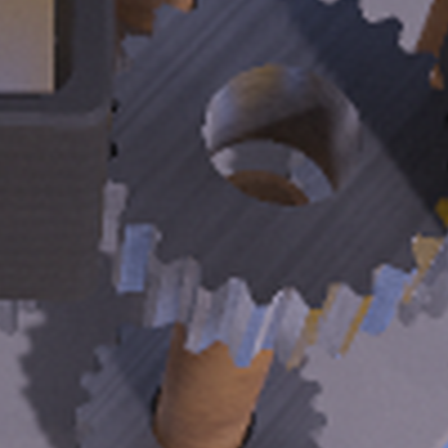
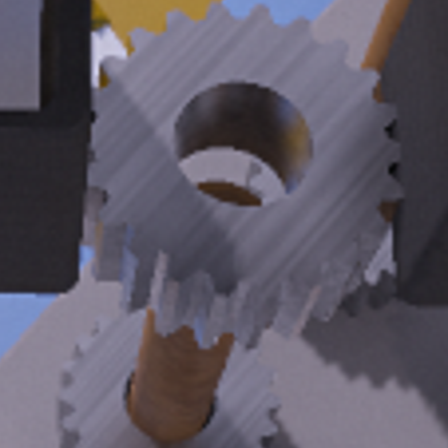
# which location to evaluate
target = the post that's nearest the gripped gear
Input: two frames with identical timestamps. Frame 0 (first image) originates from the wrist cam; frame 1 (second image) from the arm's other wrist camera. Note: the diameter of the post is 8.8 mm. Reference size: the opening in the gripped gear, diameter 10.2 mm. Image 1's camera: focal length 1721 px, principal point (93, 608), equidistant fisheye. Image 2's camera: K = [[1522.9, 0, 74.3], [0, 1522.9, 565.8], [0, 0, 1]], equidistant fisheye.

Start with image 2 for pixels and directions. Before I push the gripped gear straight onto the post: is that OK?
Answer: Yes. It's lined up and straight, so push it straight on.
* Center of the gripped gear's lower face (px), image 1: (263, 205)
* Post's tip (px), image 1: (260, 215)
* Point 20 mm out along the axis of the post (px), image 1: (299, 79)
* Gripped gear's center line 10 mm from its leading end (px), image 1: (282, 140)
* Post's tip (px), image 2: (221, 220)
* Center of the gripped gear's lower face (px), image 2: (225, 205)
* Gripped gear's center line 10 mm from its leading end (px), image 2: (241, 148)
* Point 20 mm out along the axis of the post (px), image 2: (256, 101)
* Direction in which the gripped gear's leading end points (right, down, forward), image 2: [-0.03, 0.20, 0.98]
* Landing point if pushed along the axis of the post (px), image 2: (221, 217)
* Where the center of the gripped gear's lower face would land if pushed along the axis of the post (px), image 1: (259, 218)
